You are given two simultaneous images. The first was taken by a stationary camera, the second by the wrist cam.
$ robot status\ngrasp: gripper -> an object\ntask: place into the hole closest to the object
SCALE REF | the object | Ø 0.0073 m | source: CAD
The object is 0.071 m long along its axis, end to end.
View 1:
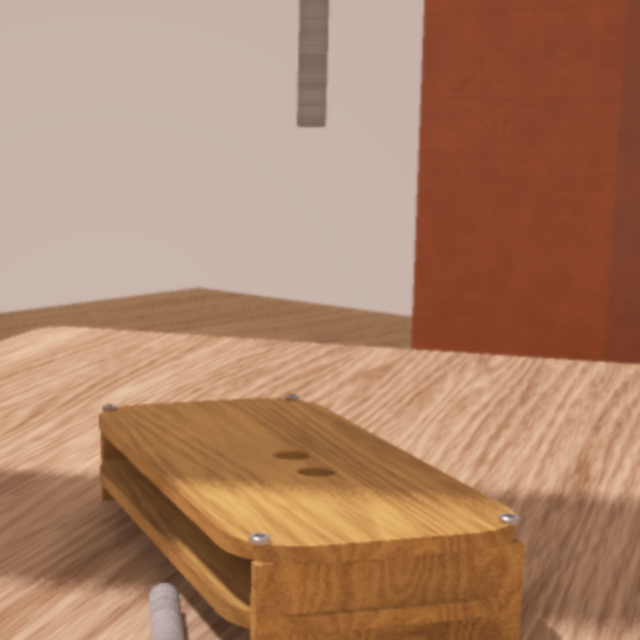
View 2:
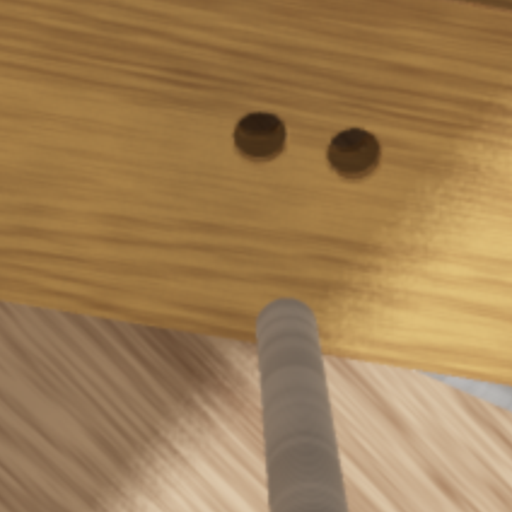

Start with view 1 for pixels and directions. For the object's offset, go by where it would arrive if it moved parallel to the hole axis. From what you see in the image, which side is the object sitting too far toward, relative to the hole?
The right
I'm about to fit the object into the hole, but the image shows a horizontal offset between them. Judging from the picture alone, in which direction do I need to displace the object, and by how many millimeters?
Left, 3.0 mm.
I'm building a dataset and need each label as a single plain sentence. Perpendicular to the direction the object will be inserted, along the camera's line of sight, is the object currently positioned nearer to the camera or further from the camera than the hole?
It is positioned further from the camera.
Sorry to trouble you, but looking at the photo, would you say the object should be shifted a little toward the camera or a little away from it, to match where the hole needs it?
toward
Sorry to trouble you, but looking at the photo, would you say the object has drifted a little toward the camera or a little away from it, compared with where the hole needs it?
away
